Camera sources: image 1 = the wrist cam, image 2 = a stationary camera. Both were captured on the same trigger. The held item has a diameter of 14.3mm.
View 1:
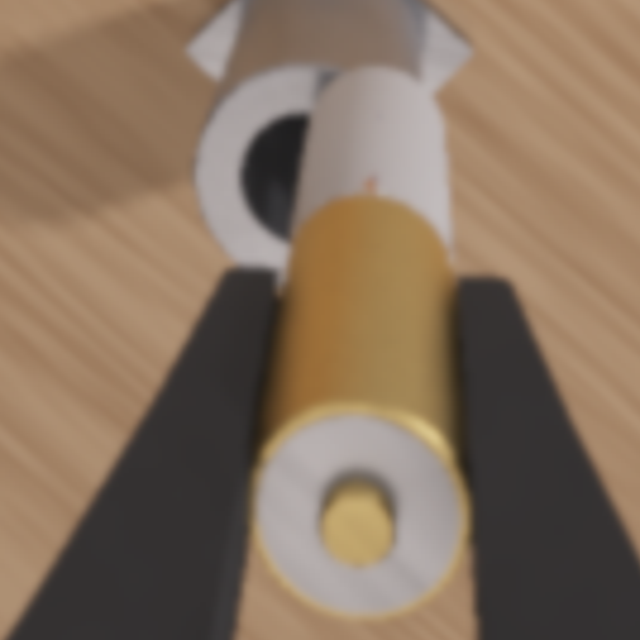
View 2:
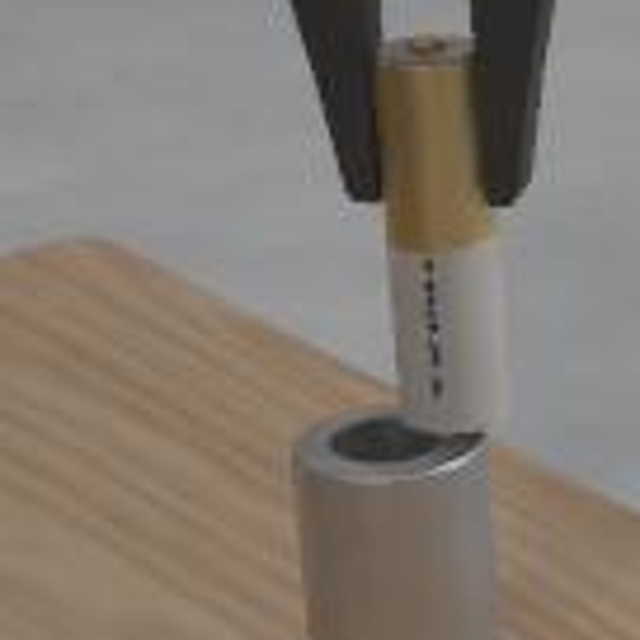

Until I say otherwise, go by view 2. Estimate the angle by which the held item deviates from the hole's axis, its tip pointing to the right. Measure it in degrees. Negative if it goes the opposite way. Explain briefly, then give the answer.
Tip at (455, 415)
50 mm back along its center line: (427, 48)
If it were straight, that would be at (426, 49)
The difference has a component of 1.3 px to the right
At about 7.96 px/mm, that's 1.3 / 7.96 = 0.2 mm
Its back end leans asin(0.2 / 50) = 0° that way
Answer: 0
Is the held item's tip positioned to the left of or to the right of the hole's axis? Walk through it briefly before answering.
Tip at (455, 415), hole at (387, 439)
Gap along the axis ≈ 1.1 mm
Pushed straight in, it lands at (456, 423)
Its miss has a component of 69.5 px to the right
Scale that way ≈ 7.7 px/mm
Offset = 69.5 / 7.7 = 9.0 mm
Answer: right
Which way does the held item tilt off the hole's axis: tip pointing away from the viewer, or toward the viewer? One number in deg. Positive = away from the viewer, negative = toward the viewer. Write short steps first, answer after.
If it were straight, the held item would be seen about 67° from end-on
It's seen about 68° from end-on
Its back end leans 68 - 67 = 1° away from the viewer, so its tip points toward the viewer
Answer: -1
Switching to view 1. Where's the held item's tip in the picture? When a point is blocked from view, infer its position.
(376, 130)
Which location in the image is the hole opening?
(308, 179)
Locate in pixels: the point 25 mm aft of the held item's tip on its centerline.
(369, 273)
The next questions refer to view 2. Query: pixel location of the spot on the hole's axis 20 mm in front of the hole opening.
(375, 296)
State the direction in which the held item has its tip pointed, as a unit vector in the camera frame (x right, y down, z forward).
[0.04, 0.94, 0.34]
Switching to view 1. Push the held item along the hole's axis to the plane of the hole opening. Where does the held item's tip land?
(376, 125)
